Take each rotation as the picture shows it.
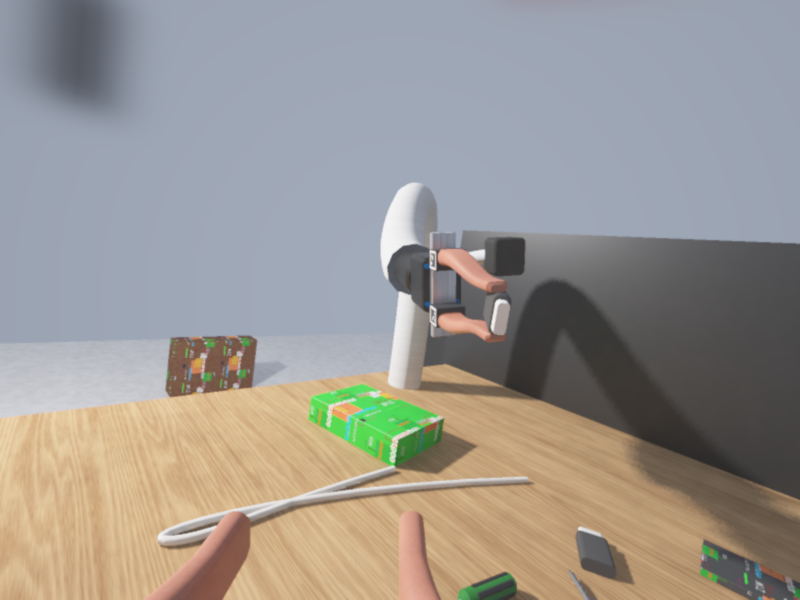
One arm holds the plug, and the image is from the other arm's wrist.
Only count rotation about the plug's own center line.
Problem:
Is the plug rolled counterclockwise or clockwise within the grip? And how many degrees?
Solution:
9° clockwise
